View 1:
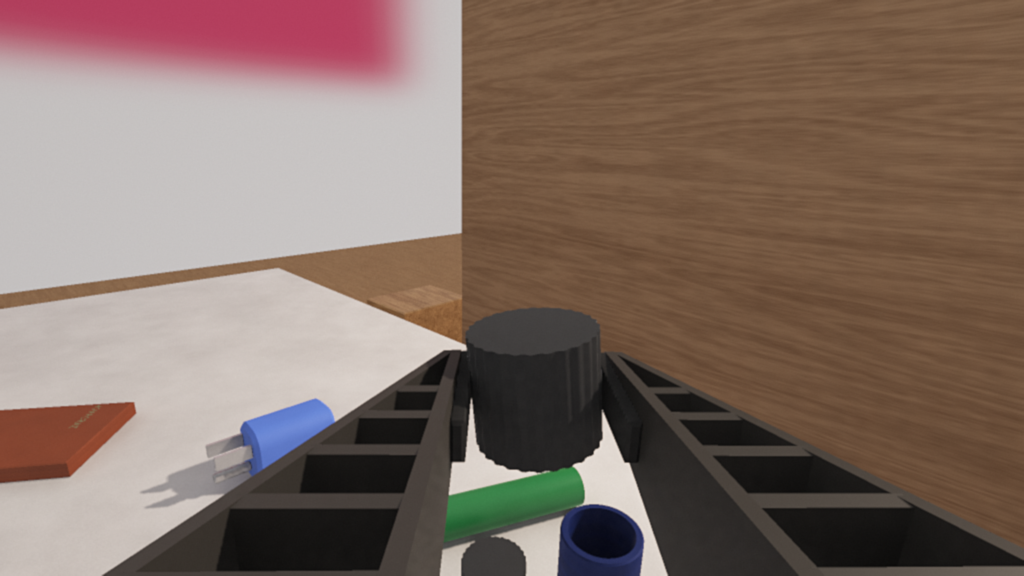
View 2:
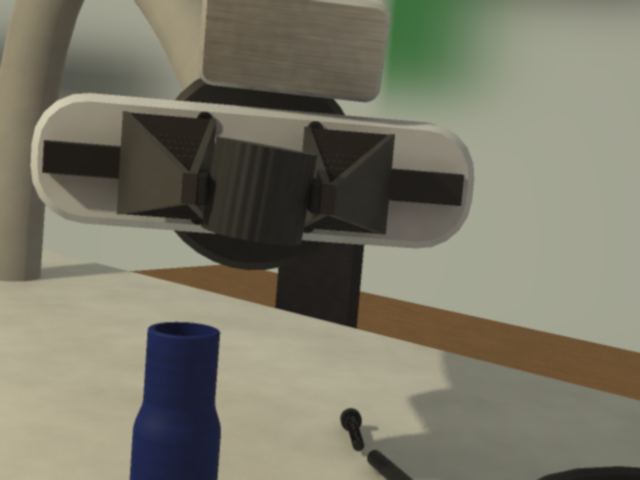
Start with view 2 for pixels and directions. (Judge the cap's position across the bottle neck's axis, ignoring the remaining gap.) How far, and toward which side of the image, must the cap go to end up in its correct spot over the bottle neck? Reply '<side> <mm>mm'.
left 13.2mm
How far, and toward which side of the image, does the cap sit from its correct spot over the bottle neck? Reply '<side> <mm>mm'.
right 13.2mm
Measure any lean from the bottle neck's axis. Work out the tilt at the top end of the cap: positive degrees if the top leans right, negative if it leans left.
+5.7°
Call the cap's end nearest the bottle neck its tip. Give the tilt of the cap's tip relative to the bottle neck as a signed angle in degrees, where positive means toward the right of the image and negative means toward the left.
-5.7°
